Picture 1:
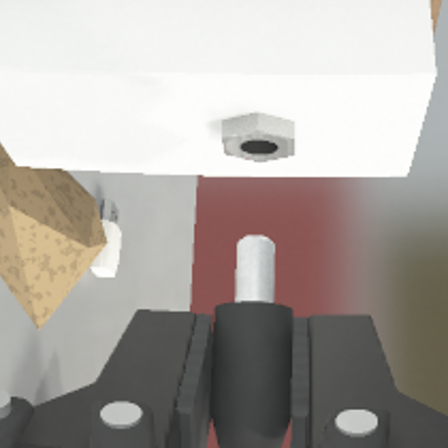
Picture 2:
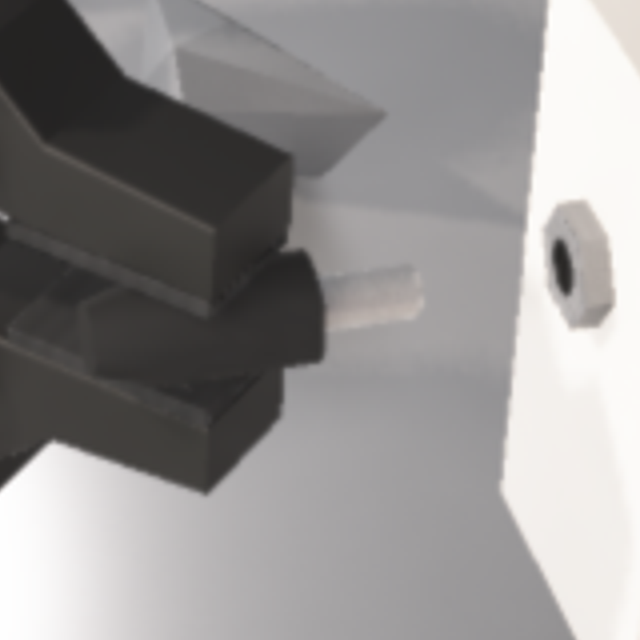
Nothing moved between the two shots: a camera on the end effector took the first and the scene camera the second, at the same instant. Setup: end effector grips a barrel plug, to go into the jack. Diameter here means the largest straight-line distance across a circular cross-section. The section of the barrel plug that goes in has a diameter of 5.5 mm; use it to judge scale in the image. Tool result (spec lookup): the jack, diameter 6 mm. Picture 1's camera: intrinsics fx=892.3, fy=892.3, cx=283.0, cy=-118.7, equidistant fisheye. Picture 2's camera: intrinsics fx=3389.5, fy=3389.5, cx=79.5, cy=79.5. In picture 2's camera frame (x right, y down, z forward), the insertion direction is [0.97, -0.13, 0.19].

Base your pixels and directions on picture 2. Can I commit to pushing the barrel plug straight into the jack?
Yes. It's lined up and straight, so push it straight in.
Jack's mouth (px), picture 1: [259, 147]
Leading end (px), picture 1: [256, 239]
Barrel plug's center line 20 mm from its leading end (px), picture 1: [252, 370]
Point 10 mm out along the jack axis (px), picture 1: [257, 207]
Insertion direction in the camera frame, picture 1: [0.02, -0.76, 0.65]
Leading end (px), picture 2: [417, 289]
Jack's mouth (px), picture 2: [563, 267]
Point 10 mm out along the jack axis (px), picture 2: [466, 281]
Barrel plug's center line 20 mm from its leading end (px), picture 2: [220, 319]
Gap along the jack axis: 15.1 mm
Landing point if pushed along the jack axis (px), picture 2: [563, 267]
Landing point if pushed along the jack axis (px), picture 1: [259, 147]
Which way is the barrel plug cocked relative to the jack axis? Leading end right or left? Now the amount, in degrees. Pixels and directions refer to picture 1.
0°
